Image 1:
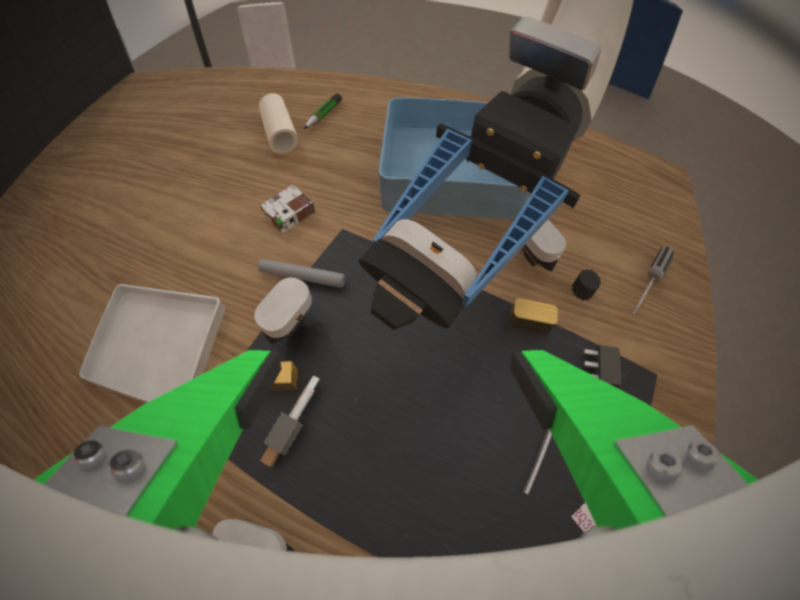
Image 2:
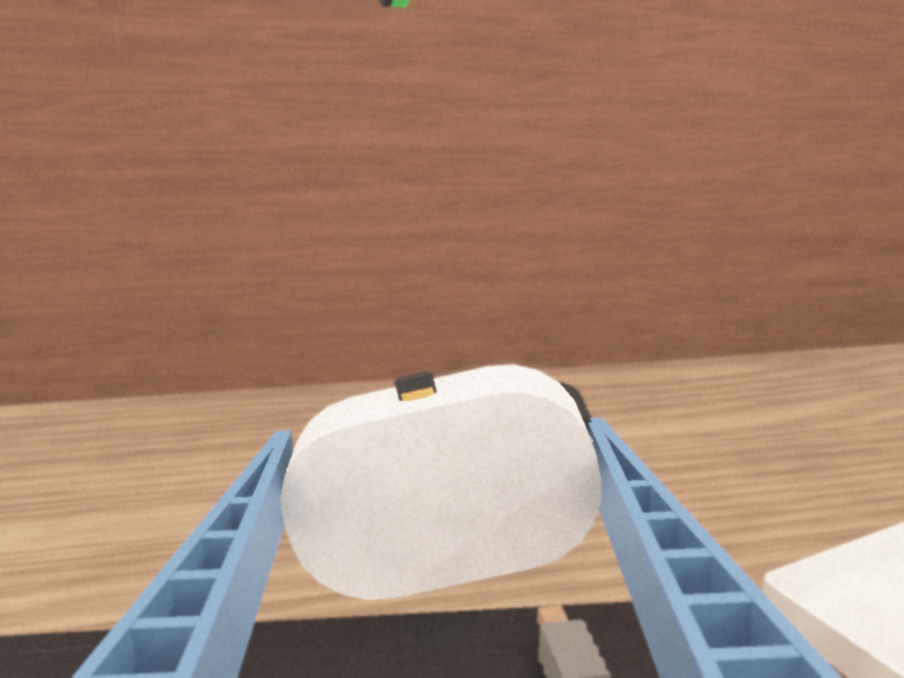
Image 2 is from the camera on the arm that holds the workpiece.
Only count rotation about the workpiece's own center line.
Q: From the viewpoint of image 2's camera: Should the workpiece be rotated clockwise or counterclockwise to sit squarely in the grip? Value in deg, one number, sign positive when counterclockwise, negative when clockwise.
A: -11.0

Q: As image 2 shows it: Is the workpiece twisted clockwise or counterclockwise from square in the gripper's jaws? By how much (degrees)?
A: counterclockwise, 11.0°
